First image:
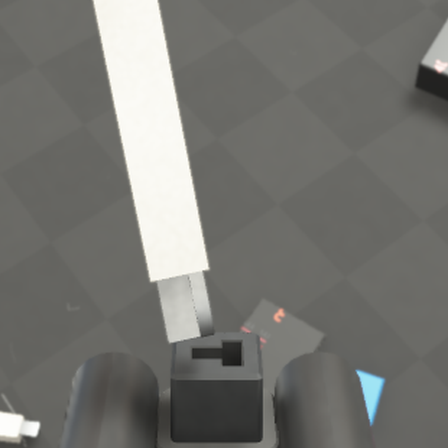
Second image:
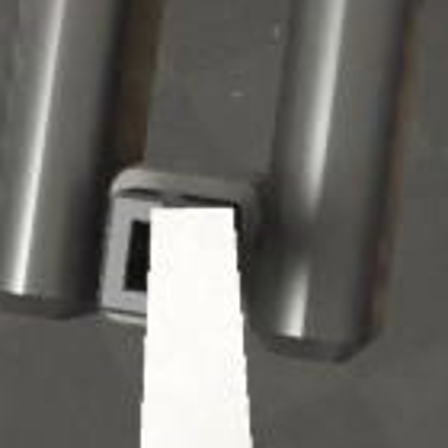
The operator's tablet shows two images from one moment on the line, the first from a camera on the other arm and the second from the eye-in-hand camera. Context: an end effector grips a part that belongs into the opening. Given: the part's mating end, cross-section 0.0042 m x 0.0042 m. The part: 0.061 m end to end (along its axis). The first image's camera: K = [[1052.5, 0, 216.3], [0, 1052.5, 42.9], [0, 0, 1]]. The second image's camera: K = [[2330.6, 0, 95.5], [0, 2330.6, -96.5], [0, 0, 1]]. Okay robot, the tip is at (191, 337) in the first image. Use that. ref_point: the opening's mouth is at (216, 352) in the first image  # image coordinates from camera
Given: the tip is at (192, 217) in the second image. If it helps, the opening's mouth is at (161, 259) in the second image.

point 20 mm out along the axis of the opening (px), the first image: (216, 149)
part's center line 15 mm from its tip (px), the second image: (194, 321)
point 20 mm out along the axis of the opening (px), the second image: (104, 284)
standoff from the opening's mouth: 3.4 mm
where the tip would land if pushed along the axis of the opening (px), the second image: (200, 214)
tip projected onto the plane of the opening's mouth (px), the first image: (191, 371)
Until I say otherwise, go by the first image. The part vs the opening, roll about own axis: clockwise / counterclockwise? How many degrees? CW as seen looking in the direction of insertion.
6° counterclockwise
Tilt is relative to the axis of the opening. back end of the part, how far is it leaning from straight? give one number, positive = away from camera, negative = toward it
+21°
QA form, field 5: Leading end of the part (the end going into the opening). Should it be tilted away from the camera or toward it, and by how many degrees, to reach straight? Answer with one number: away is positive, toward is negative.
21°
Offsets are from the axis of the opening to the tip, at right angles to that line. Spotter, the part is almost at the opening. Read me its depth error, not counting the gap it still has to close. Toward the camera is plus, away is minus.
+3.5 mm
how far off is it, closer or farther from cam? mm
closer, 3.5 mm
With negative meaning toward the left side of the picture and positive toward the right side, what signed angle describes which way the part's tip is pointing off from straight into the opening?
+11°
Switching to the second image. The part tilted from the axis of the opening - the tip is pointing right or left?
left
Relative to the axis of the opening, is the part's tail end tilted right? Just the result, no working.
yes
